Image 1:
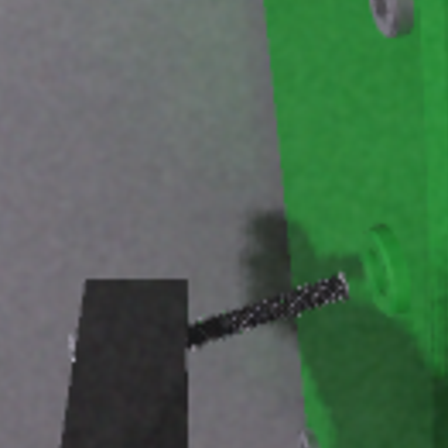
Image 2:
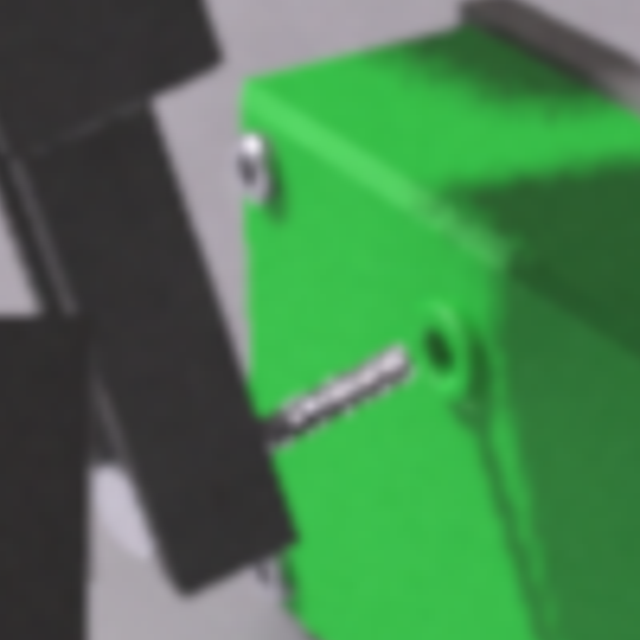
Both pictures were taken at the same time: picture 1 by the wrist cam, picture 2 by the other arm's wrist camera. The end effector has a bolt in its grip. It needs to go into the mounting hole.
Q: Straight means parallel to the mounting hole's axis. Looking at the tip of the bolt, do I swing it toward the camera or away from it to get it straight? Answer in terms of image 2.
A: Toward
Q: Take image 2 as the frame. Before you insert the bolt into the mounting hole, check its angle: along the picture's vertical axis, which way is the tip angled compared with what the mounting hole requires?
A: Up
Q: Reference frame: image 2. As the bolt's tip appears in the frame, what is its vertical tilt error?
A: Tip tilted up
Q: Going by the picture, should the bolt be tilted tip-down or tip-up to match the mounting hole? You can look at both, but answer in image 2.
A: tip-down
